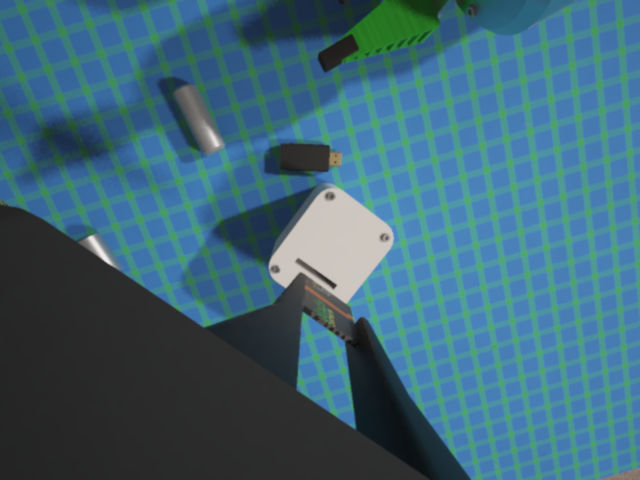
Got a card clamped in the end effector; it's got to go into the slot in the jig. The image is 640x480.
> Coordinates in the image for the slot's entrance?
(316, 273)

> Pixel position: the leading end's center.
(325, 291)

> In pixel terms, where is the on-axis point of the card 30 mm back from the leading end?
(326, 322)

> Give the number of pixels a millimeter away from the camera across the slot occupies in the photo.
1.9

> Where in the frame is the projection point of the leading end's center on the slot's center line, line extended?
(320, 304)

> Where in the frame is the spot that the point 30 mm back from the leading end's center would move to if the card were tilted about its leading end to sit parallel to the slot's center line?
(332, 326)

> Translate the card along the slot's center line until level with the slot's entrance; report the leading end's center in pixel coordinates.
(319, 263)

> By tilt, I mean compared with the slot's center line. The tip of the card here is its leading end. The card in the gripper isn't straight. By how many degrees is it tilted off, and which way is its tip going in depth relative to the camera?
3°, tip away from the camera

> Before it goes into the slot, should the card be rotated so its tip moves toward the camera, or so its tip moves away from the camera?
It should be rotated so its tip moves toward the camera.

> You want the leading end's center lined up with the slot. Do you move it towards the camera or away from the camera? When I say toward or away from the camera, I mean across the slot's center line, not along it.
away

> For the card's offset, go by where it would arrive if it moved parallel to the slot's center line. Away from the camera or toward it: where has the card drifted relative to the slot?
Toward it
